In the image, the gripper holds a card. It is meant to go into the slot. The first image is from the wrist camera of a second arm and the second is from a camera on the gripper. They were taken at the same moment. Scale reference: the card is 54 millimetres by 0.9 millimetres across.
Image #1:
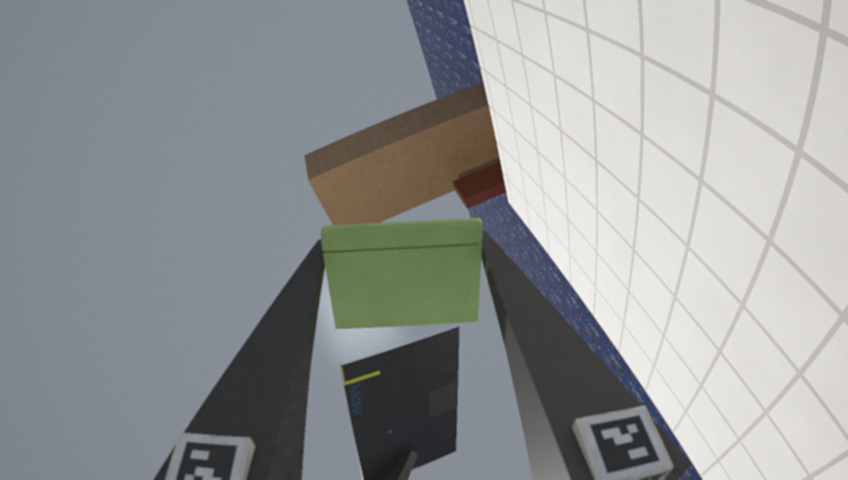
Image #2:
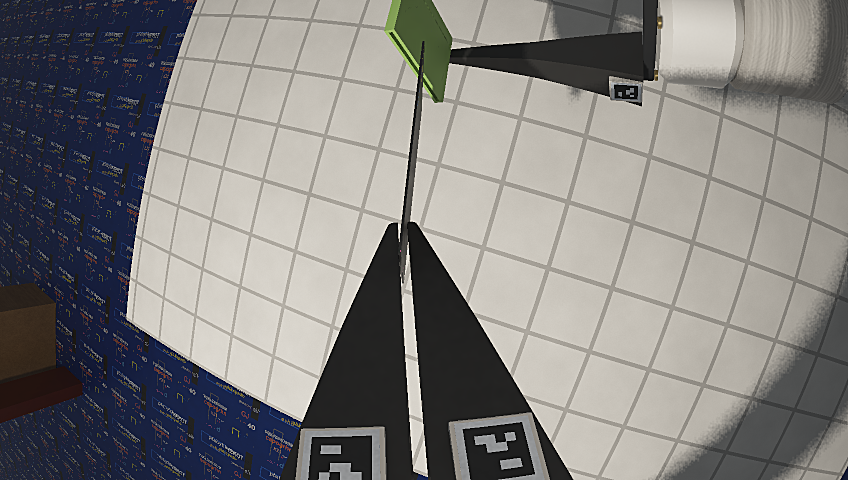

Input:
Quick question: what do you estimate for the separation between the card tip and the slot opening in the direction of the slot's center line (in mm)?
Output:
8.1
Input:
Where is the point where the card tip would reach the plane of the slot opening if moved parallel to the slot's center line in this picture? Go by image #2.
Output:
(424, 65)
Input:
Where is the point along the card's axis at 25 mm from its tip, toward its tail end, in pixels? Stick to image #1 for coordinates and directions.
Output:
(405, 389)
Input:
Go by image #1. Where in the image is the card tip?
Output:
(402, 345)
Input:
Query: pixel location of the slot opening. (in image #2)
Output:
(416, 69)
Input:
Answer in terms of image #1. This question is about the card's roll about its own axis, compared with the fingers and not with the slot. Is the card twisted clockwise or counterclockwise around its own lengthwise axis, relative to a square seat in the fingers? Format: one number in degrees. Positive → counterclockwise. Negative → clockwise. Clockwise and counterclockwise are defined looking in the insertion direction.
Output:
0
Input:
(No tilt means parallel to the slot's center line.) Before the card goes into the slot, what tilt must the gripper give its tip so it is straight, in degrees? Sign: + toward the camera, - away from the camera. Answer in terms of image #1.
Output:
+3°
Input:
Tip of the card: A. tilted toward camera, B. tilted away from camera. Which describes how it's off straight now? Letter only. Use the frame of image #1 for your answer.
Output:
B
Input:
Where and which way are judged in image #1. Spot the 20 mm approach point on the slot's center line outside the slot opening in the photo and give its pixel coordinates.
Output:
(408, 358)
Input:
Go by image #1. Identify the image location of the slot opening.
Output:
(406, 322)
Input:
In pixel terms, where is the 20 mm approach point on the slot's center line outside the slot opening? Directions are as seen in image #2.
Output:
(409, 105)
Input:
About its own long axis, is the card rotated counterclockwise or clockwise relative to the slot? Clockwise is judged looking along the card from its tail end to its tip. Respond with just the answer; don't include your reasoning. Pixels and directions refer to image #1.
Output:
clockwise
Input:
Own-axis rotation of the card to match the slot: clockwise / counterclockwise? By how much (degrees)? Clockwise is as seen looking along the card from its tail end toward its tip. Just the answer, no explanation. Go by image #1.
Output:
24° counterclockwise
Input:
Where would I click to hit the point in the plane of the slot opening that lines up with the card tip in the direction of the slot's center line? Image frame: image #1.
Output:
(401, 330)
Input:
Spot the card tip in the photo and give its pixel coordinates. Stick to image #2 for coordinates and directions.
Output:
(422, 79)
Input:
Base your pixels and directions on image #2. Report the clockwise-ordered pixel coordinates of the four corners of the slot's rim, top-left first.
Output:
(389, 33), (393, 32), (439, 100), (435, 100)
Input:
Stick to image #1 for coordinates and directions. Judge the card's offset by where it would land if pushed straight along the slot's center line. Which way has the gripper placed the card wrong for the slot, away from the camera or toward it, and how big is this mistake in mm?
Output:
Toward the camera, 5.0 mm.
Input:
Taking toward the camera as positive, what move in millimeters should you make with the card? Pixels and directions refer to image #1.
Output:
-5.0 mm
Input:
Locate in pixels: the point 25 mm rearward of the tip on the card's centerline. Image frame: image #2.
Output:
(416, 127)
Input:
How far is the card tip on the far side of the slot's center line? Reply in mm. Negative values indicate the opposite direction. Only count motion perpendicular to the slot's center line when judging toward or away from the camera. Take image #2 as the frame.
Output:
-4.4
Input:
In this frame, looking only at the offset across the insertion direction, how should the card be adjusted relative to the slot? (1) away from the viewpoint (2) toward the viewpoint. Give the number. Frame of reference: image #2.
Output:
1
